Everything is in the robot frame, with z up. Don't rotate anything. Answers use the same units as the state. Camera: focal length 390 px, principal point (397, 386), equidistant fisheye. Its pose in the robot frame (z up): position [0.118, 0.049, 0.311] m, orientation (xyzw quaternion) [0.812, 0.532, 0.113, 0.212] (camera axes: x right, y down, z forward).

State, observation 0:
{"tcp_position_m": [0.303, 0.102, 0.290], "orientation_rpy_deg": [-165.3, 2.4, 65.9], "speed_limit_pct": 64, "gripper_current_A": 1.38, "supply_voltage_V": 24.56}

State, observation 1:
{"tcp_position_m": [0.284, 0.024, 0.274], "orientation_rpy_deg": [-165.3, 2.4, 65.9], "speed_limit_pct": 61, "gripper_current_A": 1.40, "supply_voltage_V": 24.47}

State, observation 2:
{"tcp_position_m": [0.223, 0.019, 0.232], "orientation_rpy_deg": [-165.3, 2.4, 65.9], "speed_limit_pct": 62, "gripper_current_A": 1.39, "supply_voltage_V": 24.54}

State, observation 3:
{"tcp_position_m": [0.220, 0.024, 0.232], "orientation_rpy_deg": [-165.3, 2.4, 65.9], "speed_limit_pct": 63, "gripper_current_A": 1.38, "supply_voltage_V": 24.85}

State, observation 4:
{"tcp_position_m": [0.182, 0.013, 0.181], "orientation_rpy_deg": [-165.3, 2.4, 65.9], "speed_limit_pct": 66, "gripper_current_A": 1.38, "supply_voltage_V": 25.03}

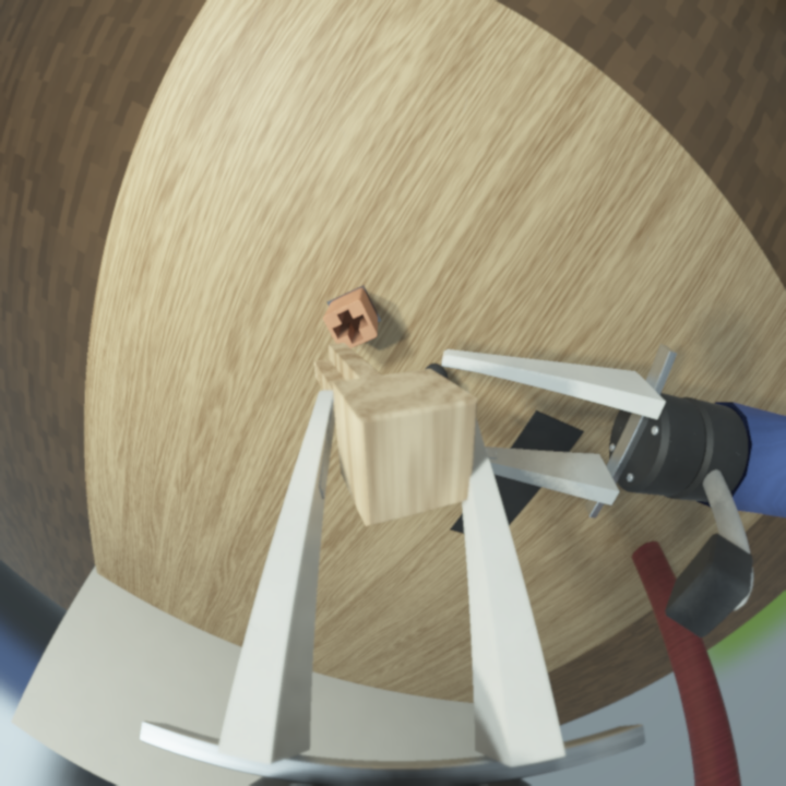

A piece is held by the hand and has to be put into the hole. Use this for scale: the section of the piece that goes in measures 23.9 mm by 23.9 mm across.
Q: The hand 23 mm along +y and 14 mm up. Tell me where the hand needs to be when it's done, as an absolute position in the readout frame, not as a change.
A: [0.182, 0.036, 0.195]
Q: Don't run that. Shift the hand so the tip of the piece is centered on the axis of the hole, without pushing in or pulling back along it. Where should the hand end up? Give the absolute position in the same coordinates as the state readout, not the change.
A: [0.187, 0.011, 0.181]
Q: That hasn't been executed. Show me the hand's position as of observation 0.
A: [0.303, 0.102, 0.290]
